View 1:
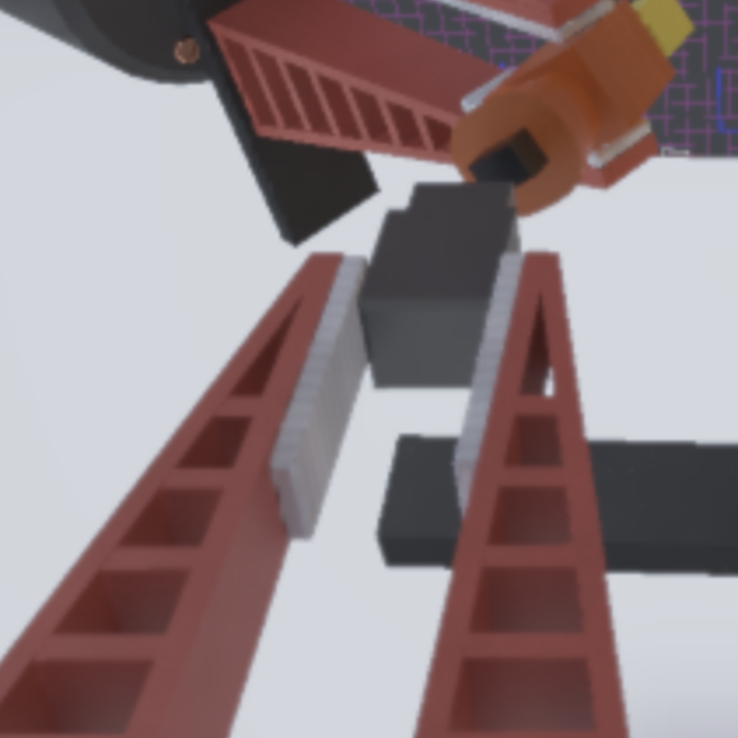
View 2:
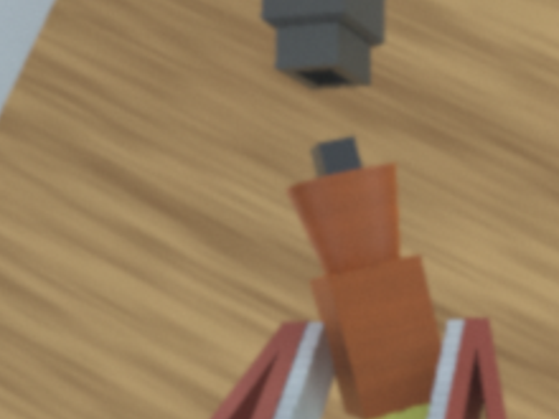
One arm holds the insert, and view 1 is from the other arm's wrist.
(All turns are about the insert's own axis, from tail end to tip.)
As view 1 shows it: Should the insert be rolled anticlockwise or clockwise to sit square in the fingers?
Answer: Clockwise

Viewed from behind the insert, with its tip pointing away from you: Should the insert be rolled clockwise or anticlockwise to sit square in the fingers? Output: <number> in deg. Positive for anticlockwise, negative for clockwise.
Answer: 25

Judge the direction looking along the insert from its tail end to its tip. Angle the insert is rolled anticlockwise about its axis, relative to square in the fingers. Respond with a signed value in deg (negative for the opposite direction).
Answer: -25

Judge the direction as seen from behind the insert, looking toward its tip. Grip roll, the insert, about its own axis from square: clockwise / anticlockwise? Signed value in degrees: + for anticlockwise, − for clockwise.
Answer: -25
